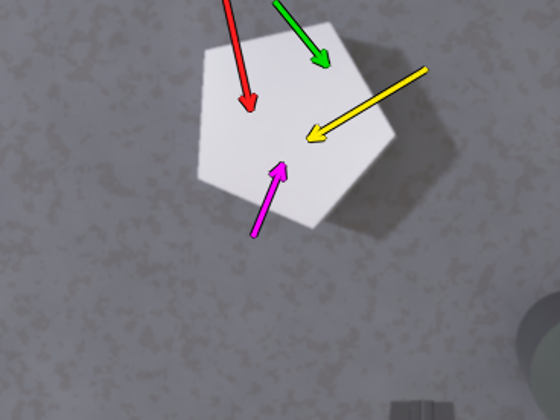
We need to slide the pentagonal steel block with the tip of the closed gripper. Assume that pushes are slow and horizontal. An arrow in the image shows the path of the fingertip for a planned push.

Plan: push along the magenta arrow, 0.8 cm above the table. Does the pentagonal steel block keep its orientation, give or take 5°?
Yes.

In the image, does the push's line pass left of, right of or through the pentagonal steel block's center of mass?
Through it

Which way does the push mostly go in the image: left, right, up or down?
up
